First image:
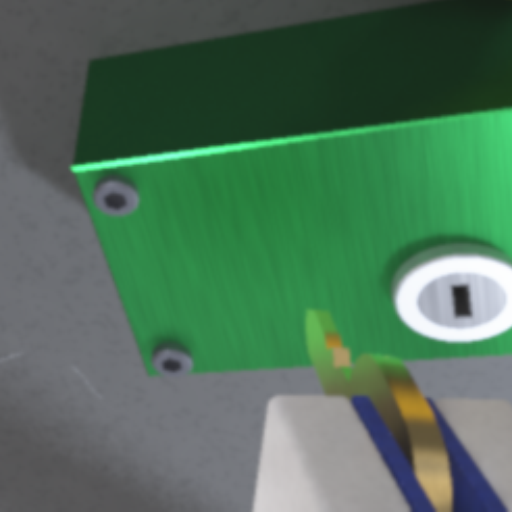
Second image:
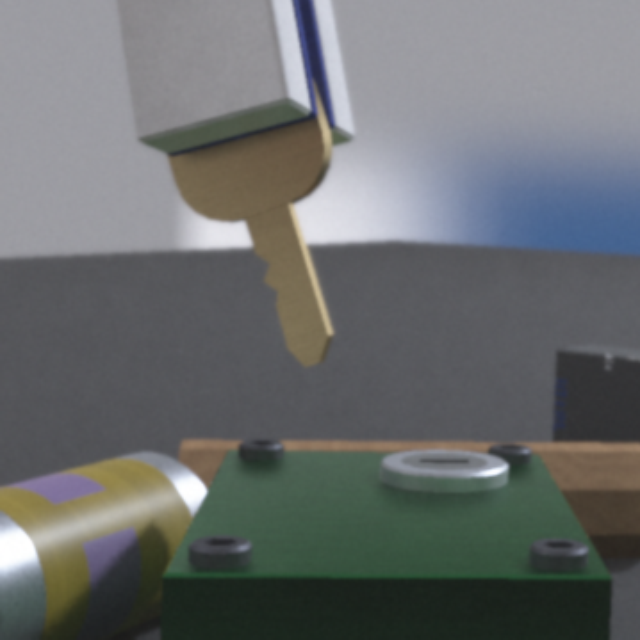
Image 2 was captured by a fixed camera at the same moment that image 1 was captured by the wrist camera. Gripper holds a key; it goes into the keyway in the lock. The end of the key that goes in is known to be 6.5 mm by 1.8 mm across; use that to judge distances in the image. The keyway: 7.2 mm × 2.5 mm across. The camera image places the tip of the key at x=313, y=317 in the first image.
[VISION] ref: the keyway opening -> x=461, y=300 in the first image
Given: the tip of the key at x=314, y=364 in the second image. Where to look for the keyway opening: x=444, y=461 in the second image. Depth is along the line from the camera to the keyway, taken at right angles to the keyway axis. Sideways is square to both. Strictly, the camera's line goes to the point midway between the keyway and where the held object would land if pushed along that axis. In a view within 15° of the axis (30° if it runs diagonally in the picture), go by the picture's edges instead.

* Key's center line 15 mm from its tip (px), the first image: x=342, y=384
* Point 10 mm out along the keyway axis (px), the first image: x=480, y=357
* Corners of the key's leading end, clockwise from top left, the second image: x=305, y=367, x=319, y=362, x=324, y=361, x=310, y=365
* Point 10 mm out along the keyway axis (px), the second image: x=447, y=393
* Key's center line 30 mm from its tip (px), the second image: x=249, y=146
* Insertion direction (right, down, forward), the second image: [-0.04, 1.00, 0.02]
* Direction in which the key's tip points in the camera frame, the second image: [0.30, 0.95, -0.09]
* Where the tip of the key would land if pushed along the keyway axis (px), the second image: x=310, y=490
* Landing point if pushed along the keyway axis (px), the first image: x=300, y=226
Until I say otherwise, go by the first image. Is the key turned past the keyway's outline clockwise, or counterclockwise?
clockwise
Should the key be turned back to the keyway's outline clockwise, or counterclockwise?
counterclockwise
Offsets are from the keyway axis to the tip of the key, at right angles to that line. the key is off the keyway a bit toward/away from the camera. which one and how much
toward, 19.4 mm
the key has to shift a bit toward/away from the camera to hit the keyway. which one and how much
away, 19.4 mm
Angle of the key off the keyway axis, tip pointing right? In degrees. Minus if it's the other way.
-9.8
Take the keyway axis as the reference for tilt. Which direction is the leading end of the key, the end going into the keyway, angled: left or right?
left
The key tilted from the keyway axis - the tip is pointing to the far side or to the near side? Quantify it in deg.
Far side, 18.9°
